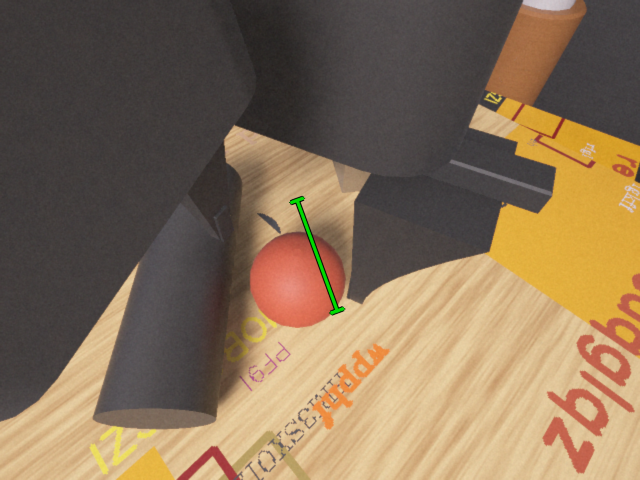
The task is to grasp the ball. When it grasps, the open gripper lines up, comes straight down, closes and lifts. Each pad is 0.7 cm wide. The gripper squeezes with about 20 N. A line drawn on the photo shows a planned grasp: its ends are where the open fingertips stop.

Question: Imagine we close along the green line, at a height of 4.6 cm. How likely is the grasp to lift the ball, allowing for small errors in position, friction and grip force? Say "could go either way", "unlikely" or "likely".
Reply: unlikely

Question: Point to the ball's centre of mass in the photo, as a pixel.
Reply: [298, 279]
